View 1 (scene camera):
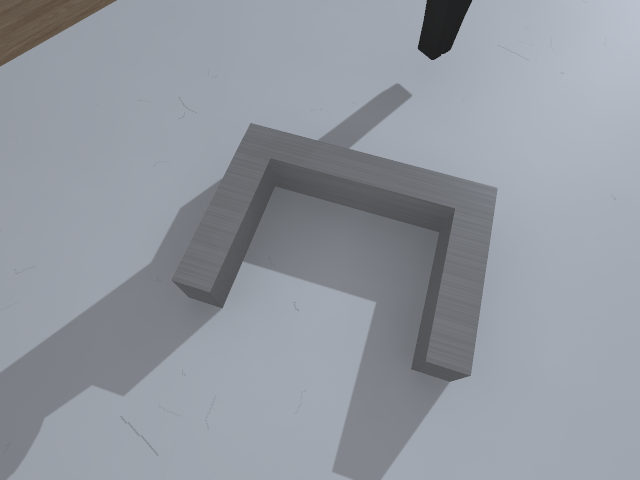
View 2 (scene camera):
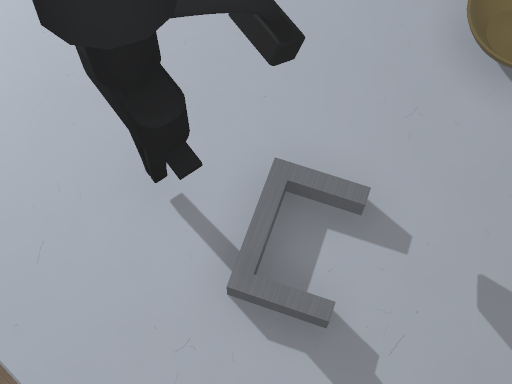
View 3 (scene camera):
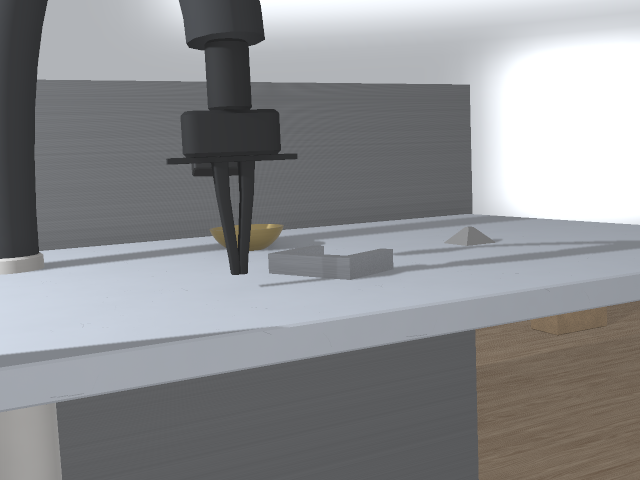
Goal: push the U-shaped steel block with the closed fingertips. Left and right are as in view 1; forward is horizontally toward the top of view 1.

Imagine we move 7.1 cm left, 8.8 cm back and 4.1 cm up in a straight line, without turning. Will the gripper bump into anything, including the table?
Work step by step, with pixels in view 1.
Path of the gripper's tip: [434, 48] to [307, 116]
Height above the table: 1.5 cm to 5.6 cm
Nothing is in the way.
Answer: No.
